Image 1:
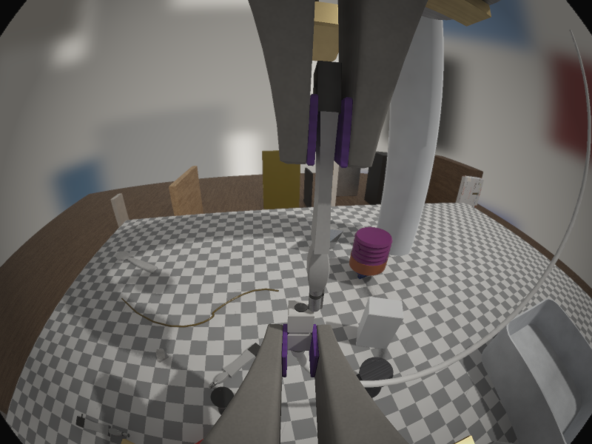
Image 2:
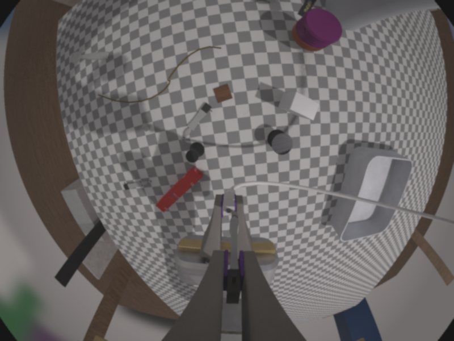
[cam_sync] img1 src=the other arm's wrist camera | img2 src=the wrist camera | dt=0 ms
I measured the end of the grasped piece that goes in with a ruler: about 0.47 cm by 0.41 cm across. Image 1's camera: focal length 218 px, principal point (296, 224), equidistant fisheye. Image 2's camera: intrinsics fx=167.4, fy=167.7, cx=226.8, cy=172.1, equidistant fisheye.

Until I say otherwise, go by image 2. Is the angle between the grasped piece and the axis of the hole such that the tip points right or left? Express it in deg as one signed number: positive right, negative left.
1

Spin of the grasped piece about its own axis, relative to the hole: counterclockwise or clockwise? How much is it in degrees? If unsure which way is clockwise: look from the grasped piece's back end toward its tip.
0 deg

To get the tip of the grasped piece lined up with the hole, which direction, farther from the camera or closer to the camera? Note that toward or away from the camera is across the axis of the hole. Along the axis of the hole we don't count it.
closer

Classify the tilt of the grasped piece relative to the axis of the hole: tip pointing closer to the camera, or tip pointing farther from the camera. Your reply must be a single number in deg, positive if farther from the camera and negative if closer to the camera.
3

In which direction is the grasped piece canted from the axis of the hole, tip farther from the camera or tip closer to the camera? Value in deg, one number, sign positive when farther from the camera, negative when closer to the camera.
3
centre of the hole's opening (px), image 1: (300, 307)
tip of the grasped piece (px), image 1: (314, 308)
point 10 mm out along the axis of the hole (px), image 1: (302, 285)
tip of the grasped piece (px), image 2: (234, 213)
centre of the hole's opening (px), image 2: (228, 210)
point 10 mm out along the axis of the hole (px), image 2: (228, 218)
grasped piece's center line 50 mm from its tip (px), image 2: (233, 263)
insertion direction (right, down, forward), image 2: [0.03, -0.36, 0.93]
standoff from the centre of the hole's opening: 1.3 mm
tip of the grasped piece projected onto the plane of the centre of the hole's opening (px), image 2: (234, 212)
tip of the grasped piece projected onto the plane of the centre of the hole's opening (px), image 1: (313, 310)
